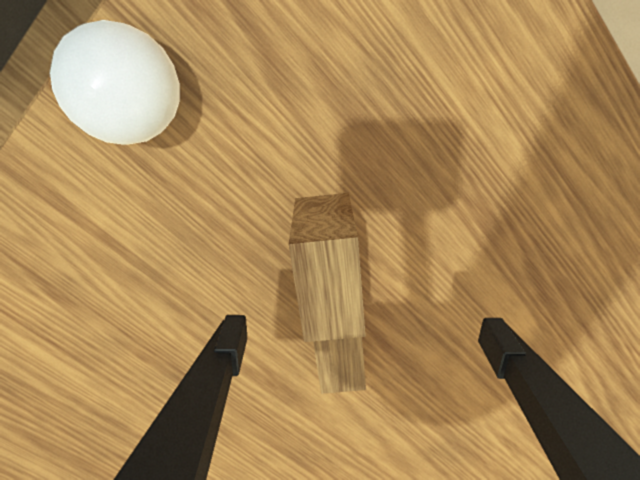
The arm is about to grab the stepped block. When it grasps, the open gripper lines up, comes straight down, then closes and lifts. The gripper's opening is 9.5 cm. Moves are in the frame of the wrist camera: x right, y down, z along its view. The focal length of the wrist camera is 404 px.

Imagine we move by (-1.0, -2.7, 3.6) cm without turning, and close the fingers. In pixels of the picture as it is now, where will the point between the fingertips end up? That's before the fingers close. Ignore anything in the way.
(336, 258)

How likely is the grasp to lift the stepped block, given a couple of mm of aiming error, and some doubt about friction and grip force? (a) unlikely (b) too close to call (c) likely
c

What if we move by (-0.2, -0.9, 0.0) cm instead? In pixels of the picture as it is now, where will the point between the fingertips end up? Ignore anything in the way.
(358, 306)

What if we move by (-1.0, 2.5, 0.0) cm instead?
(340, 389)
